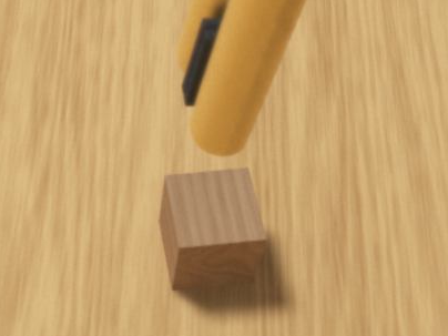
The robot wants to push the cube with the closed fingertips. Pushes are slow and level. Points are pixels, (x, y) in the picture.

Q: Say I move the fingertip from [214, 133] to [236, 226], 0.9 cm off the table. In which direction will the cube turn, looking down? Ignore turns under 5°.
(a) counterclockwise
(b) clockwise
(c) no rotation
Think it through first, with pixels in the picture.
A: In the picture, it goes mostly down.
The center of mass is at [209, 229].
The push's line passes right of the center of mass.
Pushing down, right of the center of mass, turns it clockwise.
Answer: b
